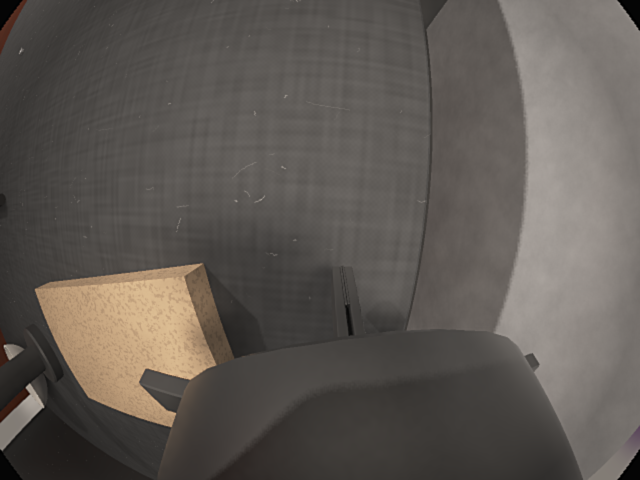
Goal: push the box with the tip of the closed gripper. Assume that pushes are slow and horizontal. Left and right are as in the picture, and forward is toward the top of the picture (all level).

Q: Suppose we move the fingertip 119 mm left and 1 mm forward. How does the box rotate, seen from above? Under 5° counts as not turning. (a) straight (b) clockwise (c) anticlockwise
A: c
